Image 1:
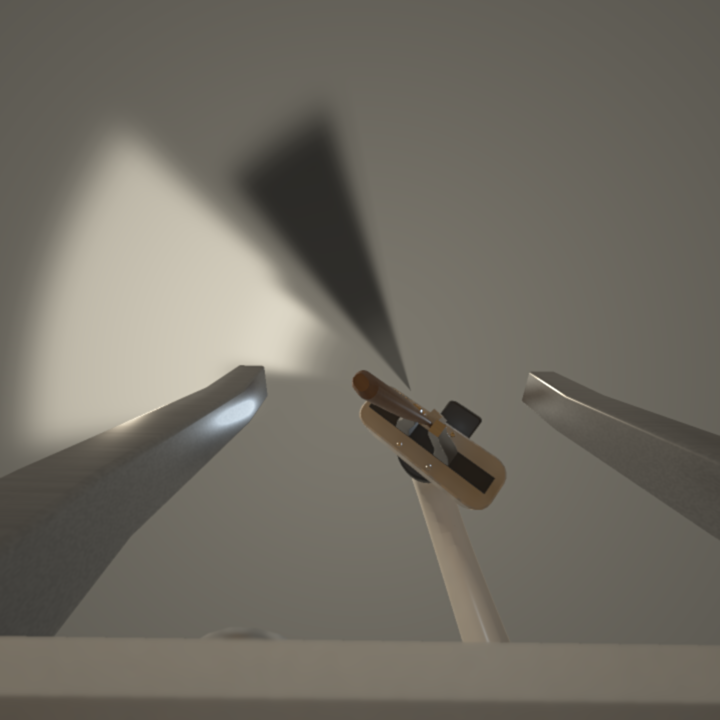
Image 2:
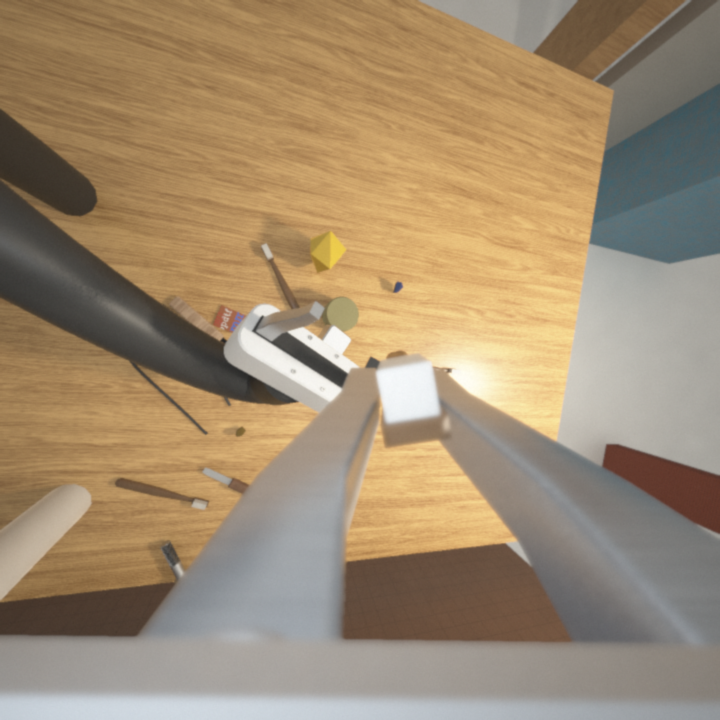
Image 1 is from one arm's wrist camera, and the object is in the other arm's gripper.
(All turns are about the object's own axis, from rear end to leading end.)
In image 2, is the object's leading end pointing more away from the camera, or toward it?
away

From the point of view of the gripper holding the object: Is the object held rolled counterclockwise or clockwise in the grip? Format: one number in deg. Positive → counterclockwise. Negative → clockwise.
13
